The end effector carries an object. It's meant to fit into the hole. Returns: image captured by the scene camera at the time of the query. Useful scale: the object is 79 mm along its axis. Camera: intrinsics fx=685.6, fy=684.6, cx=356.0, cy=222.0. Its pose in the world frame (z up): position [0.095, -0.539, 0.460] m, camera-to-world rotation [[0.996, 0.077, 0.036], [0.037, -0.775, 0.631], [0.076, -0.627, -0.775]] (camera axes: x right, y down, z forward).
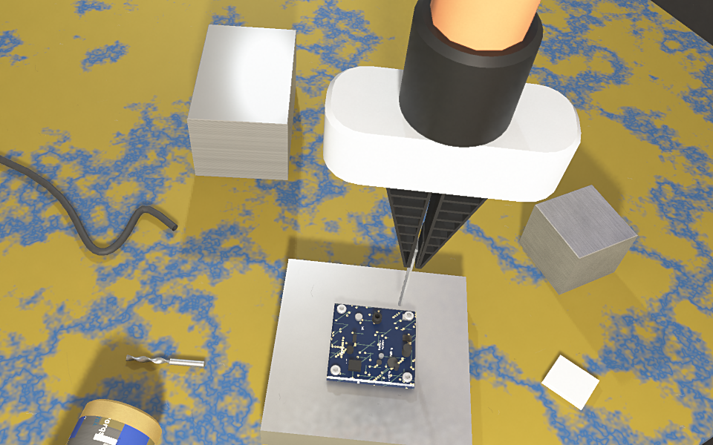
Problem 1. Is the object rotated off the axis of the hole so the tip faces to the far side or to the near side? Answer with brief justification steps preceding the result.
Tip at (400, 304)
50 mm back along its center line: (409, 269)
If it were straight, that would be at (409, 264)
The difference has a component of 5.5 px to the near side
At about 1.22 px/mm, that's 5.5 / 1.22 = 4.5 mm
Its back end leans asin(4.5 / 50) = 5° that way, so its tip points to the far side
Final answer: far side
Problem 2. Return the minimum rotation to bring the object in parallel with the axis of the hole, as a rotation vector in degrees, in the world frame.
[-5, 0, 0]
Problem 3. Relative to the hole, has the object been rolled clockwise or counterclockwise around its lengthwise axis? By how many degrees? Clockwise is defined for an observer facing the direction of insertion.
Unclear from this view: probably between 9° clockwise and 46° counterclockwise. I'd look again from closer, or from another side.
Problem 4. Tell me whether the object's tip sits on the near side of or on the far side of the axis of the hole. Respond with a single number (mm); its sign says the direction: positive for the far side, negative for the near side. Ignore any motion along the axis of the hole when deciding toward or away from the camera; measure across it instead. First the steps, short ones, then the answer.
Tip at (400, 304), hole at (377, 316)
Gap along the axis ≈ 1.9 mm
Pushed straight in, it lands at (399, 305)
Its miss has a component of 14.9 px to the far side
Scale that way ≈ 1.19 px/mm
Offset = 14.9 / 1.19 = 12.5 mm
Final answer: 12.5
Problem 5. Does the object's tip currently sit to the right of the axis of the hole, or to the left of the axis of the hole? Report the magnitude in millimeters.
14.0 mm right
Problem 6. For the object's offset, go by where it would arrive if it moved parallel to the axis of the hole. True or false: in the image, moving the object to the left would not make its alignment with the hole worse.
True
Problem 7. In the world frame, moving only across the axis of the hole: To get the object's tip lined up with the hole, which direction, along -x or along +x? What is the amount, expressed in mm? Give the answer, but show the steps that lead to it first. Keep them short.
Move right ≈ -14.0 mm, along [0.99, -0.17, 0.00]
Move to the far side ≈ -12.6 mm, along [0.17, 0.99, 0.00]
x: -14.0 × 0.99 + -12.6 × 0.17 = -16.0 mm
Final answer: 16.0 mm -x
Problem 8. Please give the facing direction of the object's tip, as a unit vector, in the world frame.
[0.00, 0.09, -1.00]
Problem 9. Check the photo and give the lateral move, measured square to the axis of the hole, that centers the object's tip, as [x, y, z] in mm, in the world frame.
[-15.9, -10.0, 0.0]
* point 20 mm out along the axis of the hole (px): (380, 301)
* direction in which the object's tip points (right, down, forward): [-0.07, 0.55, 0.83]
